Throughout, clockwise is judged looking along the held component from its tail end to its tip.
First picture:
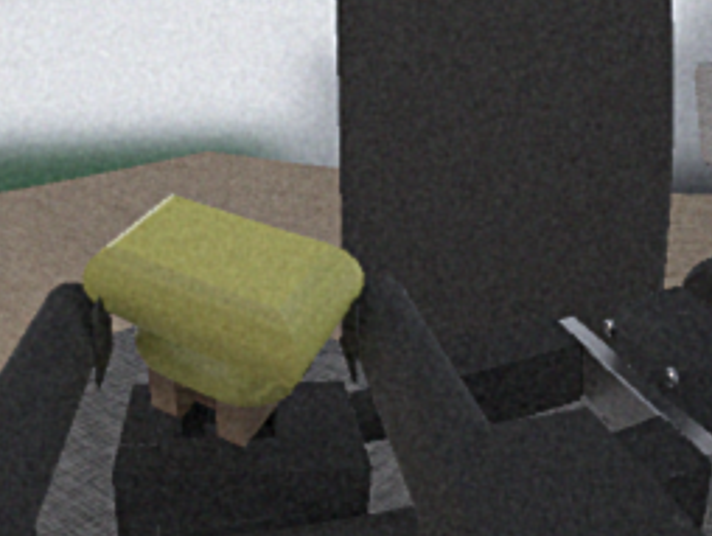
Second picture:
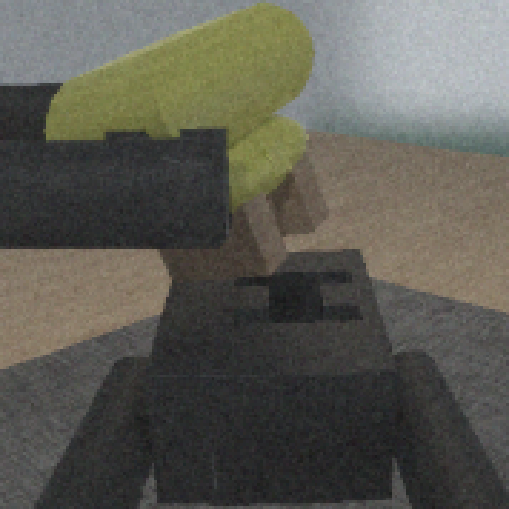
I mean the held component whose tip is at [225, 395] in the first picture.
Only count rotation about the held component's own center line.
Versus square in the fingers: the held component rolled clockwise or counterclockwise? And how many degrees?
clockwise, 32°
